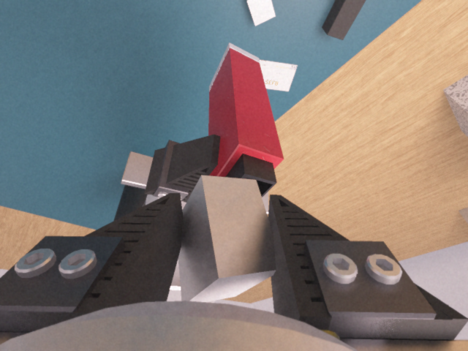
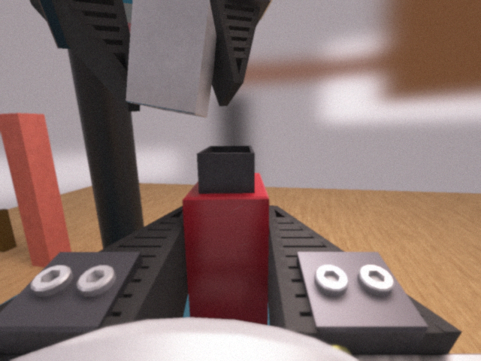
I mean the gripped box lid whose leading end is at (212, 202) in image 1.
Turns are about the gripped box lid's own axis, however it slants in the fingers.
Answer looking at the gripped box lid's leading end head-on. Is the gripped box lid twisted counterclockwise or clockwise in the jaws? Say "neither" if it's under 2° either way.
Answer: counterclockwise
